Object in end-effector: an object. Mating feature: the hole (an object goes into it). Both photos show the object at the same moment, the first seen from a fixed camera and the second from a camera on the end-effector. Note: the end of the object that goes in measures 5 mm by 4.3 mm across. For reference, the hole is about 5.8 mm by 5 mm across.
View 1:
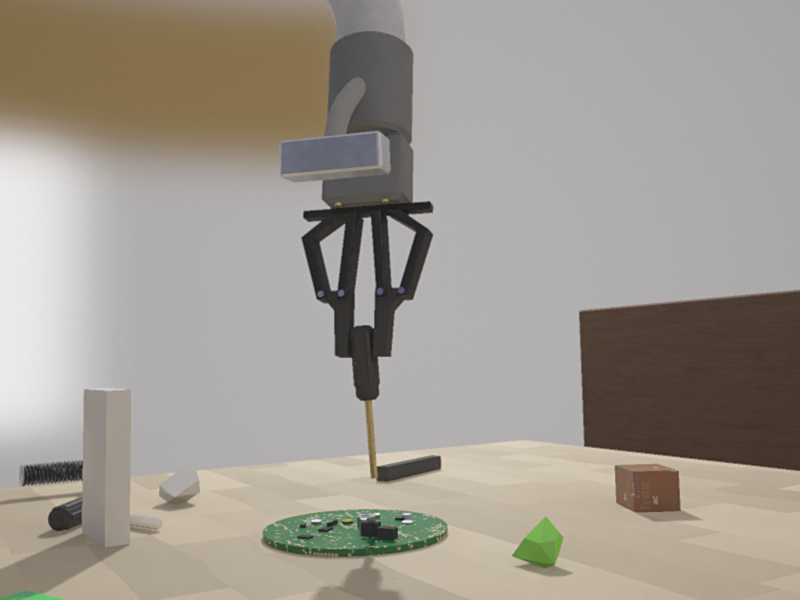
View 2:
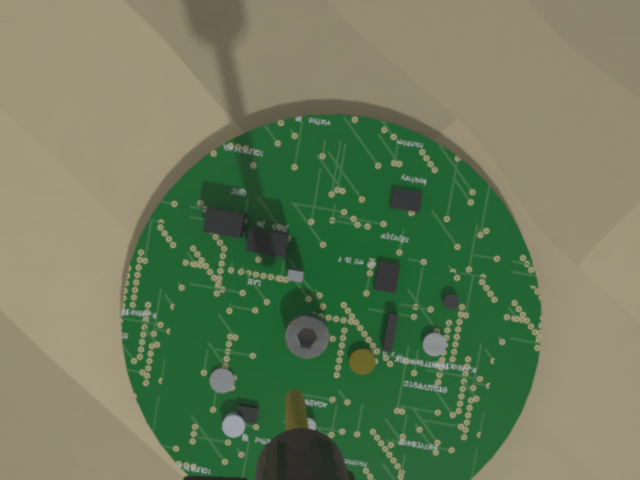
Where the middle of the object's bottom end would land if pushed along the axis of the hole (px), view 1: [374, 512]
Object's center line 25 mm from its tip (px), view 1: [371, 440]
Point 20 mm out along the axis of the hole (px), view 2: [305, 351]
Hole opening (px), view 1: [366, 515]
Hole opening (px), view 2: [307, 337]
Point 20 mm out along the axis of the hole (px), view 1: [365, 484]
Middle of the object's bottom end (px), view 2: [294, 397]

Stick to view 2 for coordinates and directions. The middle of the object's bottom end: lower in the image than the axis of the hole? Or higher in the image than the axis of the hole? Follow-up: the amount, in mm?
Lower, 11.2 mm
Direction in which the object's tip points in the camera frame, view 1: [0.08, 0.99, -0.08]
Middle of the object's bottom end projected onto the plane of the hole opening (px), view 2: [297, 377]
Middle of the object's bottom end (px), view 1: [374, 478]
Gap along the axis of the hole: 22.6 mm

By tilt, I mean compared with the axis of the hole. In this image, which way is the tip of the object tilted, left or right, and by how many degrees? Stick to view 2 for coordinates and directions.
Left, 3 degrees

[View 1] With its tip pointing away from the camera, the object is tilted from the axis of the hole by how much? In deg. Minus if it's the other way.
0
